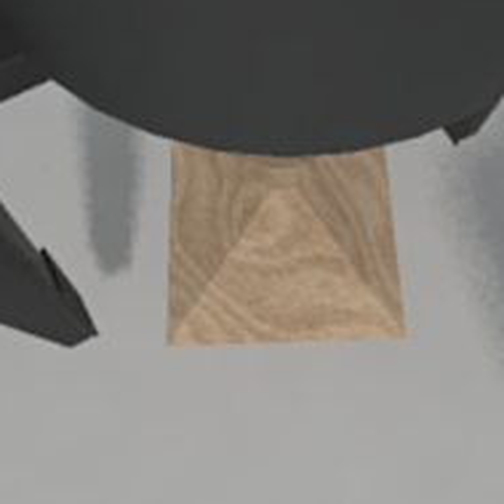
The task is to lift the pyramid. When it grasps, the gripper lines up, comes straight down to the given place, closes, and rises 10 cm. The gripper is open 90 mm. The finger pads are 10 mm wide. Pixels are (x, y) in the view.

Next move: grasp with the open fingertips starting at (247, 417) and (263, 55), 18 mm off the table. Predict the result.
It slips out of the fingers as they lift.
